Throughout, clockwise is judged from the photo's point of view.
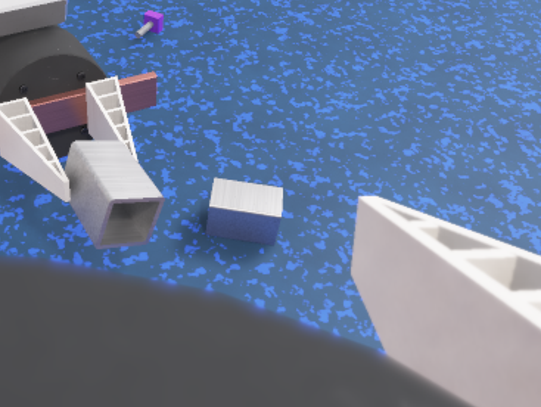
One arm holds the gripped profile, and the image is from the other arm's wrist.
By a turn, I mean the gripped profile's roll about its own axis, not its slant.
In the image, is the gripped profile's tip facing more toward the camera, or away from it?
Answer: Toward

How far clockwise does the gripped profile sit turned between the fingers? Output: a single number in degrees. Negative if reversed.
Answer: 17

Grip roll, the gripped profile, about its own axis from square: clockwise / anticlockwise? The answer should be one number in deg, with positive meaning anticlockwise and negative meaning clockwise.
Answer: -17
